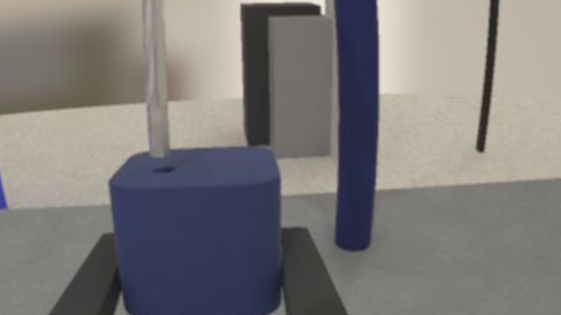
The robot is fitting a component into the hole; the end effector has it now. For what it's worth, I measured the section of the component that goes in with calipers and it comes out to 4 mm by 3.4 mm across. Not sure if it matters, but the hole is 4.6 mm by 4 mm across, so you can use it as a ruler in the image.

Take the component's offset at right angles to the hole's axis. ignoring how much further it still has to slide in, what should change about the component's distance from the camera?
make it farther
